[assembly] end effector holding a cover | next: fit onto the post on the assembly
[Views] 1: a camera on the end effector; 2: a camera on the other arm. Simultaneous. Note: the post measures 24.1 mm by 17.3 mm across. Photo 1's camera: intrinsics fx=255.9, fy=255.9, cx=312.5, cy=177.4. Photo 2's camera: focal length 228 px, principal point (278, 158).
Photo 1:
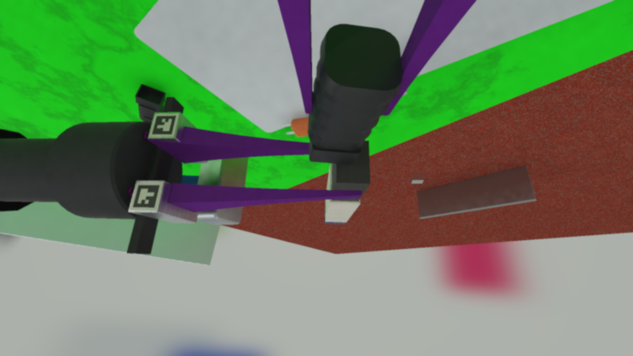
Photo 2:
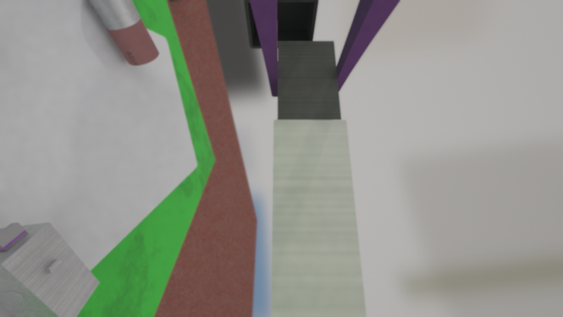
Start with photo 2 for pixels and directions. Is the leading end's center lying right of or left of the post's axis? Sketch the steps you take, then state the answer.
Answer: Leading end at (281, 26), post at (303, 55)
Gap along the axis ≈ 5.1 mm
Pushed straight on, it lands at (281, 35)
Its miss has a component of 22.5 px left
Scale that way ≈ 2.26 px/mm
Offset = 22.5 / 2.26 = 10.0 mm
So: Left
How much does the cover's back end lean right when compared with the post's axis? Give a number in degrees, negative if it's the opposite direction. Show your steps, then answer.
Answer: Leading end at (281, 26)
10 mm back along its center line: (280, 11)
If it were straight, that would be at (281, 8)
The difference has a component of 0.4 px left
At about 2.25 px/mm, that's 0.4 / 2.25 = 0.2 mm
Its back end leans asin(0.2 / 10) = 1° that way, so its leading end points right
So: -1
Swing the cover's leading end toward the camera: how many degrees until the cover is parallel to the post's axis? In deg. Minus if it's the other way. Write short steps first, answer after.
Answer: Leading end at (281, 26)
10 mm back along its center line: (280, 11)
If it were straight, that would be at (281, 8)
The difference has a component of 2.7 px away from the camera
At about 2.11 px/mm, that's 2.7 / 2.11 = 1.3 mm
Its back end leans asin(1.3 / 10) = 7° that way, so its leading end points toward the camera
So: -7
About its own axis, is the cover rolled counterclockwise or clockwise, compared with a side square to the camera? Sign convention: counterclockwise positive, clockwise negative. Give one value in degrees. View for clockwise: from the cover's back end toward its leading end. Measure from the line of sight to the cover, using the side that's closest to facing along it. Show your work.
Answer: Across its leading end, its midline runs from (246, 26) to (315, 25)
Square to the camera, that would run from (246, 27) to (315, 25)
So it's rolled about 1° counterclockwise
So: +1
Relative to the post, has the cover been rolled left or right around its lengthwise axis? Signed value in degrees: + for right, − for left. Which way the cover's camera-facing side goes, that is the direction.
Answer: 0
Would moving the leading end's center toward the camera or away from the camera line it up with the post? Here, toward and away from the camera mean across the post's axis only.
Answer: Away
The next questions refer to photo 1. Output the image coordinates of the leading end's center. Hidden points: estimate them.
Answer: (331, 137)
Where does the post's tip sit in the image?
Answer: (352, 161)
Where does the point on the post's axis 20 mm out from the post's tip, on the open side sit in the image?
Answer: (359, 144)
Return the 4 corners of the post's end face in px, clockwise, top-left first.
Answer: (336, 139), (368, 140), (370, 183), (336, 182)
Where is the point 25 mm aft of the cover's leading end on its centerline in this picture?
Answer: (342, 109)
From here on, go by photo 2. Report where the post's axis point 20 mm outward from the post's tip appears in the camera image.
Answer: (302, 23)
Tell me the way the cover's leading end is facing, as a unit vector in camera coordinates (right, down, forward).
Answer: [0.00, 0.90, -0.44]
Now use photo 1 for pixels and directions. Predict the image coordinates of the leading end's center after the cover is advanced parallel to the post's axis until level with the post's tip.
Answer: (330, 141)
